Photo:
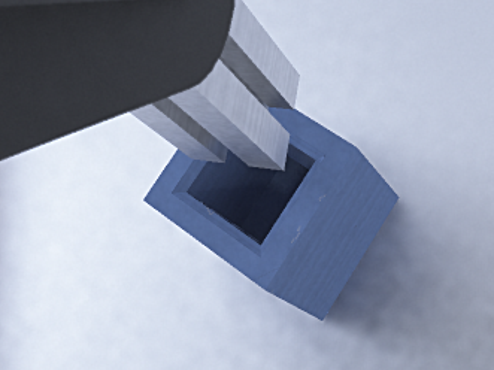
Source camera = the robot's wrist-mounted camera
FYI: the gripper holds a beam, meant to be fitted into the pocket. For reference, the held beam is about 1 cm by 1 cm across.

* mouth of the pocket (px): (247, 174)
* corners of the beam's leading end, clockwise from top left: (210, 66), (299, 75), (283, 170), (191, 158)
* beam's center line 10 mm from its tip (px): (216, 88)
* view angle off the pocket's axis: 23 degrees
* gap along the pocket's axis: 8 mm
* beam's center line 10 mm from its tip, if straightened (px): (213, 86)
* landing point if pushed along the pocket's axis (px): (269, 139)
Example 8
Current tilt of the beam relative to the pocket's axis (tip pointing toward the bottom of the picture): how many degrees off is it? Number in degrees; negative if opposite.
-1
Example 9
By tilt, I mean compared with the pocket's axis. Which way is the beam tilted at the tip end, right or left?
Left
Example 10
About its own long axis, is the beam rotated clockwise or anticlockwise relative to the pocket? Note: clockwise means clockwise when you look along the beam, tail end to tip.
anticlockwise
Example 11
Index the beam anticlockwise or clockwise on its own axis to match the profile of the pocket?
clockwise
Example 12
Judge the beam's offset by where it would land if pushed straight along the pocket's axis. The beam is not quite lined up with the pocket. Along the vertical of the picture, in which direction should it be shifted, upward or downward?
Downward
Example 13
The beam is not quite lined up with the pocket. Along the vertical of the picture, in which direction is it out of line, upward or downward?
Upward
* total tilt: 3 degrees
